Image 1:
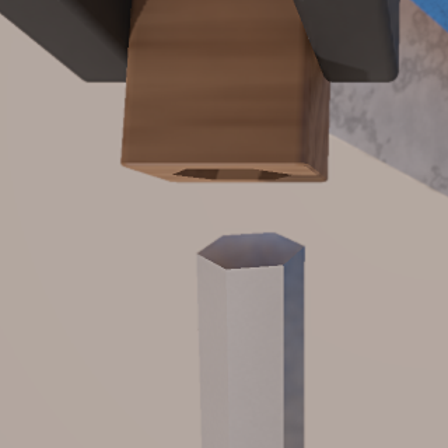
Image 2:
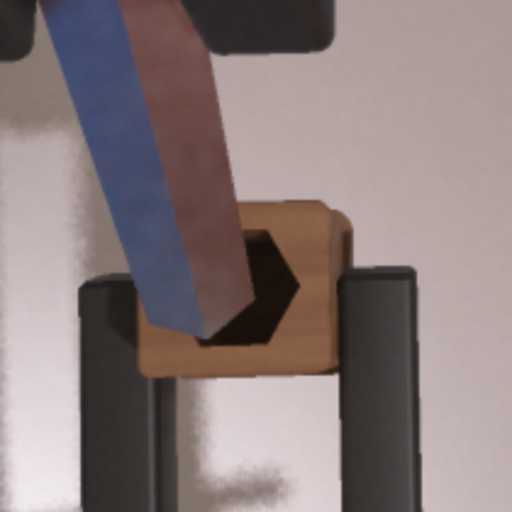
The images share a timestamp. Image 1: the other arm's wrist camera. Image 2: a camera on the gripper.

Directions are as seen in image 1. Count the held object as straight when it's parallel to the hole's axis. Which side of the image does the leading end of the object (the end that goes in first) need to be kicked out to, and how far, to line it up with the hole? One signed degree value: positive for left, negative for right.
-3°
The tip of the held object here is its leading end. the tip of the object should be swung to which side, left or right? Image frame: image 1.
right
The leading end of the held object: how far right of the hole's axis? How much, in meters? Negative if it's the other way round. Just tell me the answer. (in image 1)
0.004
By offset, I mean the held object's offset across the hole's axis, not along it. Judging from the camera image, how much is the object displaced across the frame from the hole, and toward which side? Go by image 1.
4 mm toward the right
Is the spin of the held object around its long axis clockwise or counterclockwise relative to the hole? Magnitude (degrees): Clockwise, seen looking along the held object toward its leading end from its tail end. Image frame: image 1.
17° clockwise
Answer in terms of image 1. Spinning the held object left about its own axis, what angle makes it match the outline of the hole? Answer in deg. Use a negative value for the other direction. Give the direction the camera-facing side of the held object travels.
17
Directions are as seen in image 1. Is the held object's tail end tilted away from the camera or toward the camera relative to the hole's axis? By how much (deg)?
23° away
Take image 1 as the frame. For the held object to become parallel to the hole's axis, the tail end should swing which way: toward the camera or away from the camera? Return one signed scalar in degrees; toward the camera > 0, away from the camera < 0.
23
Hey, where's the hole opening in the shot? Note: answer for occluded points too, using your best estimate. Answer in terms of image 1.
[232, 174]
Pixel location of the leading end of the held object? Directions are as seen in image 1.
[251, 249]
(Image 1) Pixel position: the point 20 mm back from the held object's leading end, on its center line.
[252, 353]
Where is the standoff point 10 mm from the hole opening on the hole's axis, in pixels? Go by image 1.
[229, 231]
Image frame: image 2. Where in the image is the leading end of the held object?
[196, 284]
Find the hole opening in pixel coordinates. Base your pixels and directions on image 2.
[233, 287]
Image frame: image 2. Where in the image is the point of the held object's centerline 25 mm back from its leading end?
[177, 209]
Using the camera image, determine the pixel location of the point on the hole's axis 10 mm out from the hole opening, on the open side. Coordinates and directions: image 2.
[225, 285]
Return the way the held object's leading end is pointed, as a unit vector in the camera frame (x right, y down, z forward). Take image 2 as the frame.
[-0.06, 0.53, 0.85]
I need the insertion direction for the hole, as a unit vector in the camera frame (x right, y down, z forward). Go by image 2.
[-0.04, 0.16, 0.99]
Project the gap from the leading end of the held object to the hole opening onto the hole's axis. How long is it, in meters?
0.013 m
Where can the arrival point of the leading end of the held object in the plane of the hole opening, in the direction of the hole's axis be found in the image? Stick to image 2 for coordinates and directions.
[209, 287]
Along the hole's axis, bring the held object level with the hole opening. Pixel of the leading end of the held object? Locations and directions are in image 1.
[254, 174]
